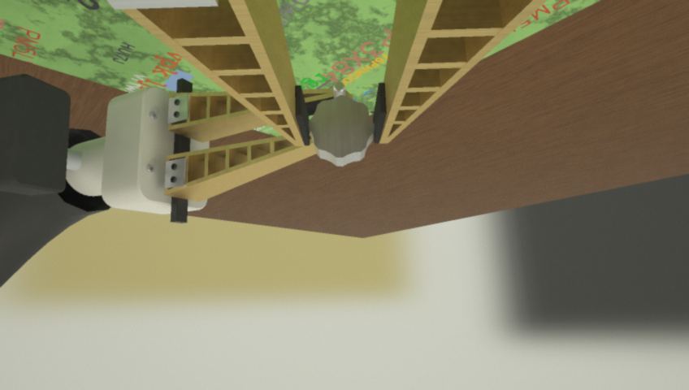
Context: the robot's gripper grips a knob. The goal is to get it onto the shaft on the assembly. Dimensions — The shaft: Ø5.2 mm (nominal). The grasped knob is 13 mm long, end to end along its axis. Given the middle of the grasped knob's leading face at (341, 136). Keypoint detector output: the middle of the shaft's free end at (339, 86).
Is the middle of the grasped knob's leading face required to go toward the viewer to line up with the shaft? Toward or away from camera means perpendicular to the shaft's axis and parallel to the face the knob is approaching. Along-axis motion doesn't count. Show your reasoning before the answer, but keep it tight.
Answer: Leading end at (341, 136), shaft at (339, 86)
Gap along the axis ≈ 0.3 mm
Pushed straight on, it lands at (341, 137)
Its miss has a component of 51.0 px toward the viewer
Scale that way ≈ 2.11 px/mm
Offset = 51.0 / 2.11 = 24.2 mm
Answer: no
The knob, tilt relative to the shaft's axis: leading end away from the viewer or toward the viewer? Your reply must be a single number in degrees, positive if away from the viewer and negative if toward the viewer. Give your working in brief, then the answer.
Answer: If it were straight, the knob would be seen about 19° from end-on
It's seen about 19° from end-on
Its tail end leans 19 - 19 = 0°
Answer: 0
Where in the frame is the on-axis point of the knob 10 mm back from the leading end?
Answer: (341, 128)
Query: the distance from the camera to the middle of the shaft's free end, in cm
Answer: 18.9 cm
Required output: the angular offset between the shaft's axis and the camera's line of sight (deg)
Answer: 26
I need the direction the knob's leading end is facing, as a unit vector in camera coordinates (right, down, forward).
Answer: [0.00, 0.19, 0.98]
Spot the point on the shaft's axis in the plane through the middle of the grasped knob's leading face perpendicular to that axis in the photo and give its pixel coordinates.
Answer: (339, 85)
